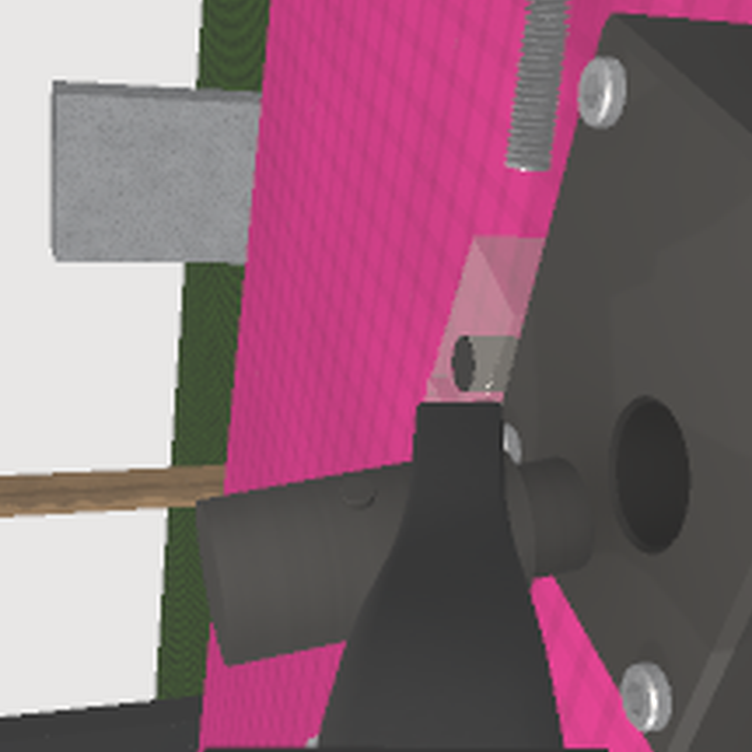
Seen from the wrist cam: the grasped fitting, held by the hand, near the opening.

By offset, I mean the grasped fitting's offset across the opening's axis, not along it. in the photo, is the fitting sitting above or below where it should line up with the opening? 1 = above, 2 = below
2

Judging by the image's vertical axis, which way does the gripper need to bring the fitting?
Up

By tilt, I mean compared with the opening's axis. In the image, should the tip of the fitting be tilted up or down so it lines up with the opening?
down

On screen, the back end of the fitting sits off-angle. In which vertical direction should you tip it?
Up

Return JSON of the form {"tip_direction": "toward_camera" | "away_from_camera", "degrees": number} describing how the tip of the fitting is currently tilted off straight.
{"tip_direction": "toward_camera", "degrees": 6}

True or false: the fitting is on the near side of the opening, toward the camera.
False

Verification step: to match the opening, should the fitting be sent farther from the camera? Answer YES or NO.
NO

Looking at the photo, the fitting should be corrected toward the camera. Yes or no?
Yes
